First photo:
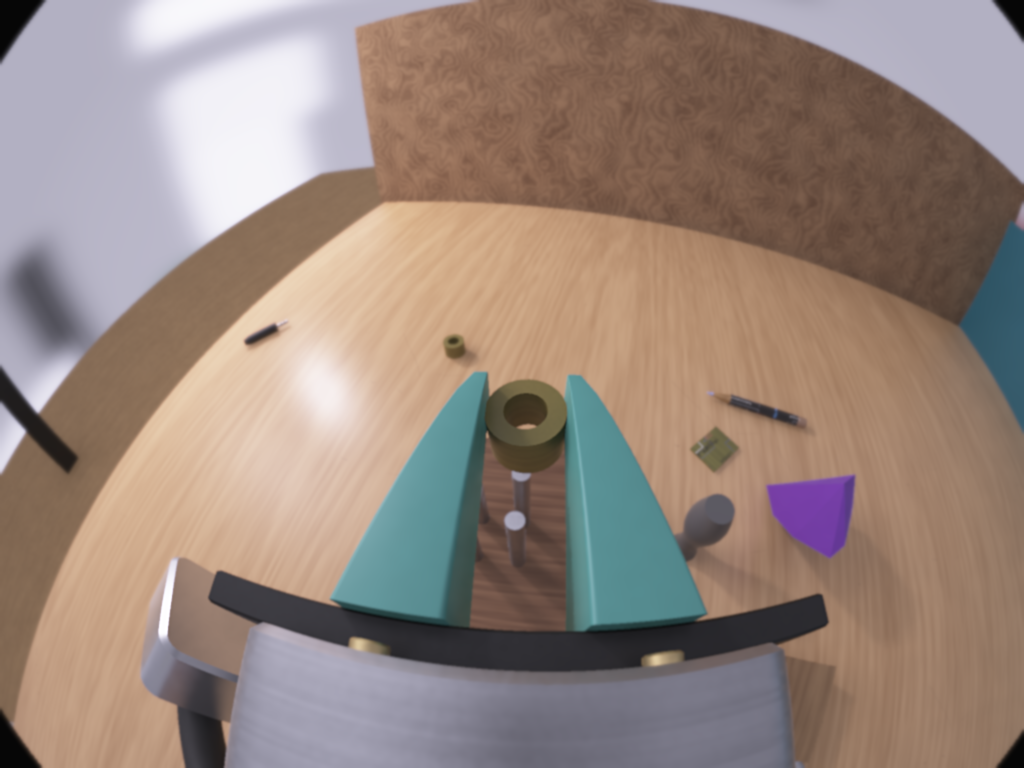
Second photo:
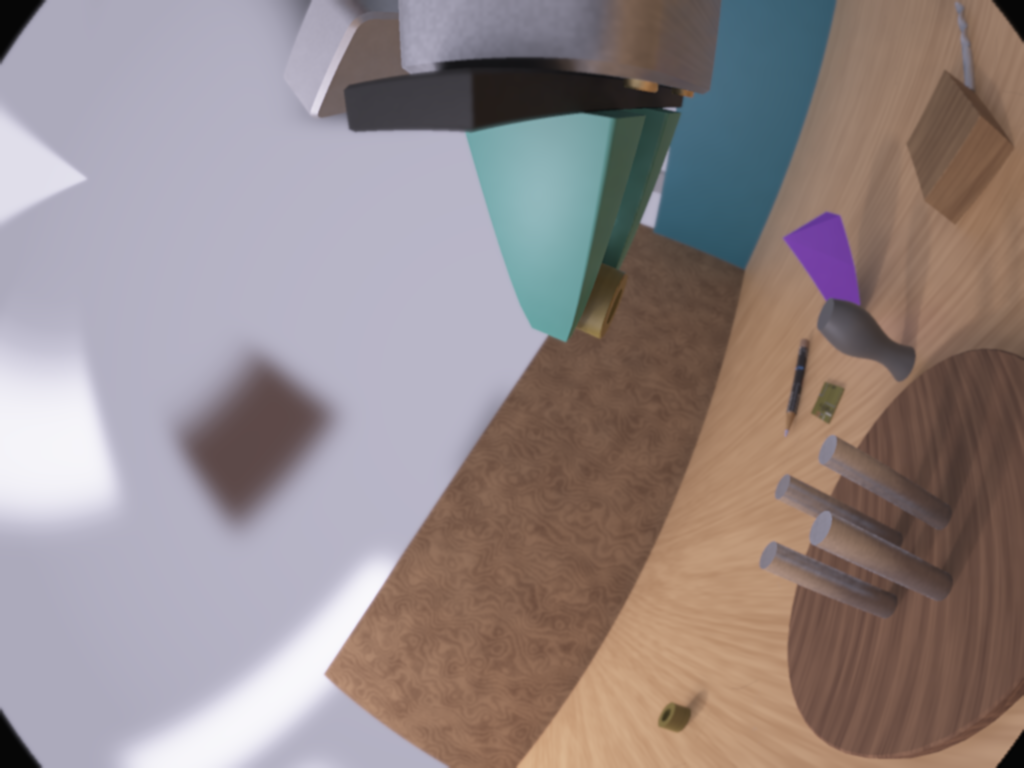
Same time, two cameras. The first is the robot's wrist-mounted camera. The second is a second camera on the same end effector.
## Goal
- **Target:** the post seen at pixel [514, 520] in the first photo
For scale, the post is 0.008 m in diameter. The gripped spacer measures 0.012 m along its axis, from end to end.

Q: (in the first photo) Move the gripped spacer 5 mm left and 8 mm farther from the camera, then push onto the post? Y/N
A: No. Swing the gripped spacer's back end 2° right and 3° farther from the camera, pivoting on its leading end. Then make that move, and guide it straight on.
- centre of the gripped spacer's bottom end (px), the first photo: [527, 441]
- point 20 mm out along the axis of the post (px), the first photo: [513, 498]
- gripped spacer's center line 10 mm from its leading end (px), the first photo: [525, 416]
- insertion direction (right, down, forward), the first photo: [0.02, 0.68, 0.73]
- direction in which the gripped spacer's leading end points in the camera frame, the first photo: [0.05, 0.65, 0.76]
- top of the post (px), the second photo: [827, 449]
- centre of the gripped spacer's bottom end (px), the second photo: [614, 306]
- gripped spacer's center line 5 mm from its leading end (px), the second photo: [596, 298]
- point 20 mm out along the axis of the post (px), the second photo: [766, 417]
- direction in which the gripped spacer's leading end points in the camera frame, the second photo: [0.87, 0.42, -0.25]
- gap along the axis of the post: 66 mm
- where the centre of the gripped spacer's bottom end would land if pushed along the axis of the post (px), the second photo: [843, 417]
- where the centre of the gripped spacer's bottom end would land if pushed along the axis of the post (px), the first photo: [527, 538]
